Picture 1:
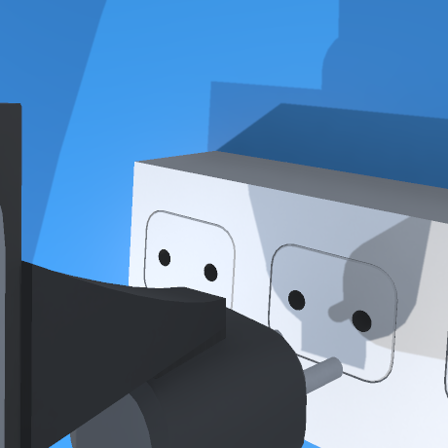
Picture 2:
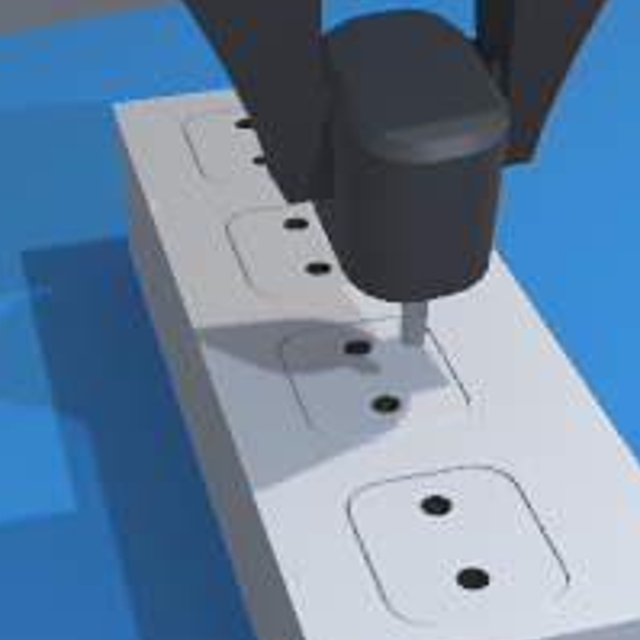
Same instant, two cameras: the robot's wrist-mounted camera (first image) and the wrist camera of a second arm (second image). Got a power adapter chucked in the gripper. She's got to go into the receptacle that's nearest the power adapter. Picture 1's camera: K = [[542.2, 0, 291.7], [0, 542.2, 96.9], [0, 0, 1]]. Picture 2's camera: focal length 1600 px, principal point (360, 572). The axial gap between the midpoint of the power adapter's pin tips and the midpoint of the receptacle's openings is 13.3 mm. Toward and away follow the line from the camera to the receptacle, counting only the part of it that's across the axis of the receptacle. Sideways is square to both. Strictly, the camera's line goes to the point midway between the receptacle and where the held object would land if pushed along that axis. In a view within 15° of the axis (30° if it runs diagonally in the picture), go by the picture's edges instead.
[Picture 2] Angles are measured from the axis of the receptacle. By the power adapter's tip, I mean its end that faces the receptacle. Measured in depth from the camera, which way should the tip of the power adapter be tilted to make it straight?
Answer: Toward the camera
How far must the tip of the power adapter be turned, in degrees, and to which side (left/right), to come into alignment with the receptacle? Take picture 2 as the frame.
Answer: 3 degrees, right
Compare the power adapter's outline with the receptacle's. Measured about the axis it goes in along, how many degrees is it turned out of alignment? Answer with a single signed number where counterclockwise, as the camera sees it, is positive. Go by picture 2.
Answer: +3 degrees
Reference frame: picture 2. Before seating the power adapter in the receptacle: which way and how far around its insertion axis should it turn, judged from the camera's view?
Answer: clockwise 3°
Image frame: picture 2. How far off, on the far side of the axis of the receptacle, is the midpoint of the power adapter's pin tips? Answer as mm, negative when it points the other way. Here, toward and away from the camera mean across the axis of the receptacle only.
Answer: 3.1
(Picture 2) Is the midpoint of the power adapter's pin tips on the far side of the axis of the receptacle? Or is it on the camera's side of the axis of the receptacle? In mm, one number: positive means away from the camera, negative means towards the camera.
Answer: 3.1
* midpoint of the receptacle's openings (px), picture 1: (327, 310)
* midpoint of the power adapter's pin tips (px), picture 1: (306, 351)
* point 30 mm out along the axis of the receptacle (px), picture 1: (259, 358)
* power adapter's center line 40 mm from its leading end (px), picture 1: (153, 416)
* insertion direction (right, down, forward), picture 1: [0.53, 0.00, 0.85]
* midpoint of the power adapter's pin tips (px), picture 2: (394, 303)
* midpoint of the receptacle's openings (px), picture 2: (371, 375)
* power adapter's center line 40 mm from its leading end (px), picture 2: (407, 121)
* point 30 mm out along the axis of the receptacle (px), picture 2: (369, 228)
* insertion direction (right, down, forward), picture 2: [0.01, 0.75, 0.66]
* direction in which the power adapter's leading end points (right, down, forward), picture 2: [-0.04, 0.58, 0.81]
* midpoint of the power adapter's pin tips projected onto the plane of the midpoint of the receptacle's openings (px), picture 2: (394, 365)
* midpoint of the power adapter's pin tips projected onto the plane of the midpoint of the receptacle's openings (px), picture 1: (333, 330)
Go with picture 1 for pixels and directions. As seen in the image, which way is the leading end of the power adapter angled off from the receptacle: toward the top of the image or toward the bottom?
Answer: bottom
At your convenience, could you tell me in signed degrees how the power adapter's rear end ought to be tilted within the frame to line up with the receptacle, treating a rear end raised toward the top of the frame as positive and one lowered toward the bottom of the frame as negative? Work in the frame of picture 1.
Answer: -10°
